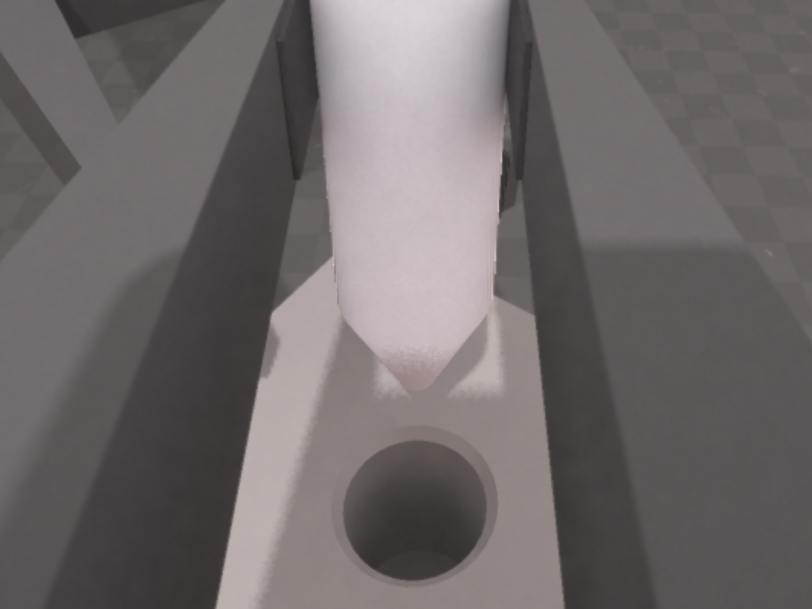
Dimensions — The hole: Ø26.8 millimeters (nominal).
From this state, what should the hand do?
It's lined up and straight, so guide it straight in.

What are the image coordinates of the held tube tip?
(416, 375)

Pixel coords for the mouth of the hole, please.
(415, 499)

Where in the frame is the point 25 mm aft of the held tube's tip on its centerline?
(415, 266)

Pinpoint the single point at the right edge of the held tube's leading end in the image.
(434, 374)

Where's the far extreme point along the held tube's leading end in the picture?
(416, 360)

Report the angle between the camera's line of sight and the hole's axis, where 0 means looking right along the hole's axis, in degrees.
30

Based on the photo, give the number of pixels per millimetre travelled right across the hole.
5.4

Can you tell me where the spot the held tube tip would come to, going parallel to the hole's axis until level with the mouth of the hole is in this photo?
(419, 495)

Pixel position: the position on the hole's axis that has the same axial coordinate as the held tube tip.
(411, 379)
